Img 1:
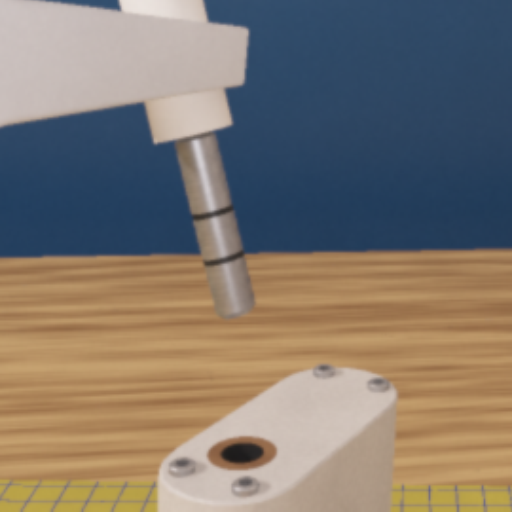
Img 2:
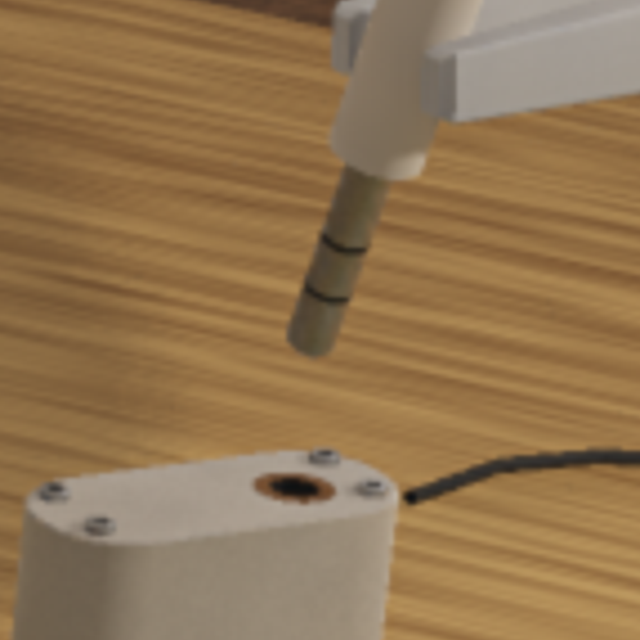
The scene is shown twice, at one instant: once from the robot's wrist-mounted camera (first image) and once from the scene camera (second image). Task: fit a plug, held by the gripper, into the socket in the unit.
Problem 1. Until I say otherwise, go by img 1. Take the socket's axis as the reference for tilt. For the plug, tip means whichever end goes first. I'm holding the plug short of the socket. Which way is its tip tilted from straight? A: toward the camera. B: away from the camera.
A
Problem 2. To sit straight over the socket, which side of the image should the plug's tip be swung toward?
Left
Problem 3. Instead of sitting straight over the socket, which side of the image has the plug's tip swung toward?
Right
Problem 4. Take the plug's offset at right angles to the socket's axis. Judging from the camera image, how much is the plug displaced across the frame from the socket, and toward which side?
1.5 mm toward the left
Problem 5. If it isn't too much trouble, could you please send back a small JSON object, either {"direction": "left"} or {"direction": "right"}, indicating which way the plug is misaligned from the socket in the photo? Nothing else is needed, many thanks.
{"direction": "left"}
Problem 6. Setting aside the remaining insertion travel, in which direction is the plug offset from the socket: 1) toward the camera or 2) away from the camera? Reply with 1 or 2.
2
